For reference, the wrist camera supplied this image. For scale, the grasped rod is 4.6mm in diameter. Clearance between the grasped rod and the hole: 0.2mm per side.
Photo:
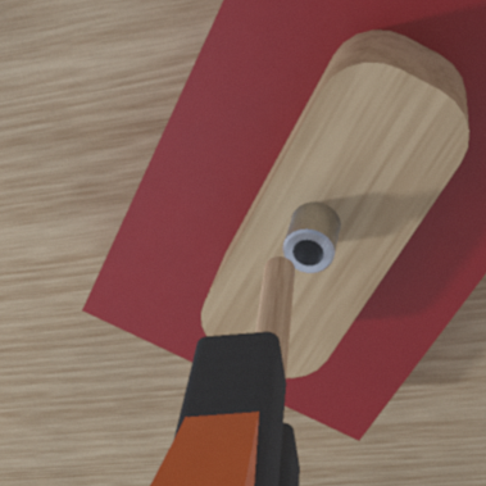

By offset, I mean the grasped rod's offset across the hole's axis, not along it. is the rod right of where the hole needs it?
no

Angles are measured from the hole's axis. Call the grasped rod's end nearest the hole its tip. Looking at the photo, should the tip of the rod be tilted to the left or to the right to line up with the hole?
To the right.

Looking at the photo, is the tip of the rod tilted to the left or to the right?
To the left.

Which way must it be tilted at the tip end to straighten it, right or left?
right

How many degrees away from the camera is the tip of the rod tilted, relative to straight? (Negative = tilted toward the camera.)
2°

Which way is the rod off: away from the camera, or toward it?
away
